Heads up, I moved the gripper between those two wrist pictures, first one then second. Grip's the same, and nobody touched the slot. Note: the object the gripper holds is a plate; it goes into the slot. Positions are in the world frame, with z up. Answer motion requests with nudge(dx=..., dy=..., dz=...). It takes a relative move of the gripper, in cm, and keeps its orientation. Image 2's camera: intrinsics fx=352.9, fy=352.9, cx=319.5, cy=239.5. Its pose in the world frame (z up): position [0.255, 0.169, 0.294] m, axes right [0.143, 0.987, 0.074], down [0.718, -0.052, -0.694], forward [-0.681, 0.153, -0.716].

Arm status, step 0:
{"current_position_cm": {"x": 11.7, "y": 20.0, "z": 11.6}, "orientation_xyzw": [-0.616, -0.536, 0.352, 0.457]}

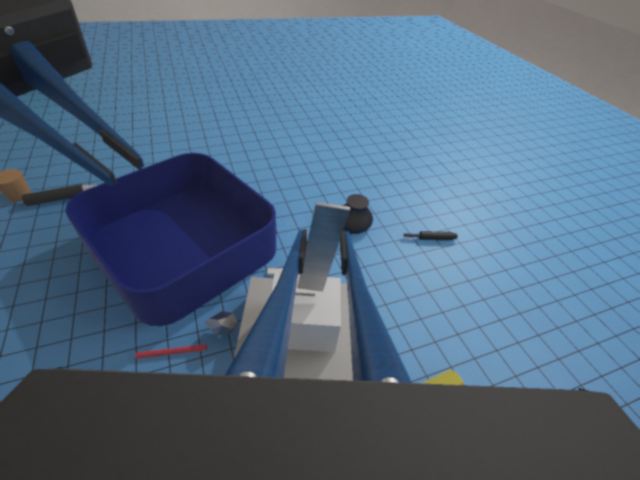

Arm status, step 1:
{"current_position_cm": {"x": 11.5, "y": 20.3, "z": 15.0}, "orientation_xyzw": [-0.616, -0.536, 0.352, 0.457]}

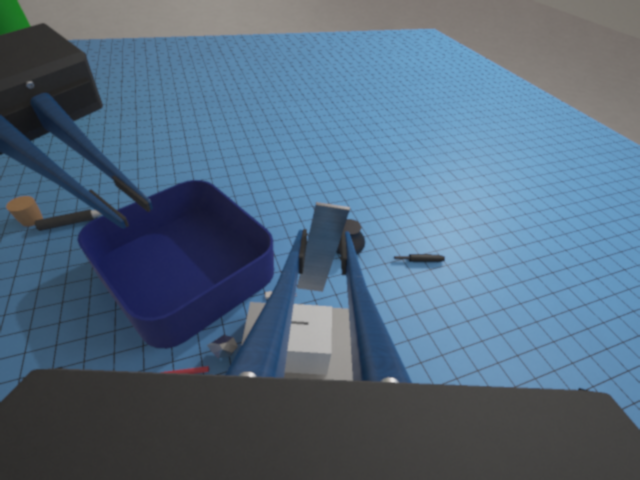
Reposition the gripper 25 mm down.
nudge(dx=0.0, dy=0.0, dz=-2.5)

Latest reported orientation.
[-0.616, -0.536, 0.352, 0.457]

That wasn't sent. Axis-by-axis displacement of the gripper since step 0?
{"x": -0.2, "y": 0.3, "z": 3.4}
